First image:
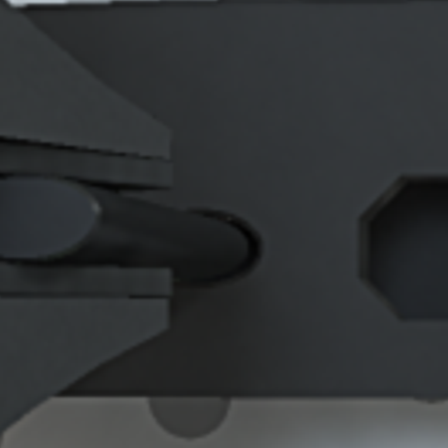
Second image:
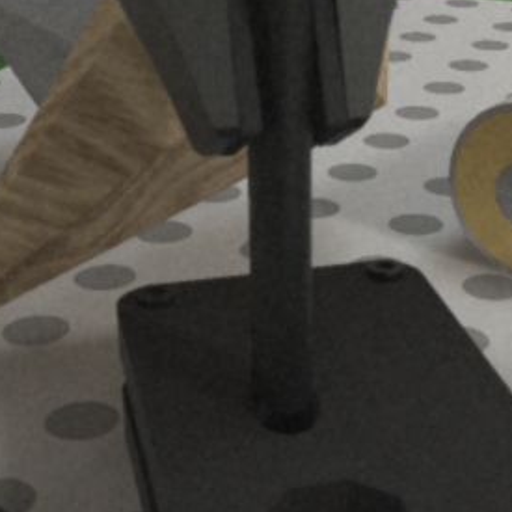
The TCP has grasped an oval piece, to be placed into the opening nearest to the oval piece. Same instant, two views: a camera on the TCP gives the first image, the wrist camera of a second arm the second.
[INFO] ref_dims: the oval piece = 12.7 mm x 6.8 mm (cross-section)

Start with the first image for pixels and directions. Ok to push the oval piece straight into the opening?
Yes. It's lined up and straight, so guide it straight in.
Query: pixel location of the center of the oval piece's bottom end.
(192, 248)
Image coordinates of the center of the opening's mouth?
(198, 248)
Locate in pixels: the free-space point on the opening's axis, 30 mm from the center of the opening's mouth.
(117, 235)
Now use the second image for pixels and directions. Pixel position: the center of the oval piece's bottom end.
(281, 388)
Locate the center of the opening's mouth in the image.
(282, 402)
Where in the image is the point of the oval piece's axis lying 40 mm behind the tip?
(278, 66)
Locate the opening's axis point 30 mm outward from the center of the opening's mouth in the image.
(278, 169)
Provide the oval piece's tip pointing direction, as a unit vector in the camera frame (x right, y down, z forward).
[-0.03, 0.92, 0.40]
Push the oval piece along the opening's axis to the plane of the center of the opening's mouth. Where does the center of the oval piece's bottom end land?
(282, 401)
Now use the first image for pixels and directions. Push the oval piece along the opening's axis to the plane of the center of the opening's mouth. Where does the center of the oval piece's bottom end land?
(196, 248)
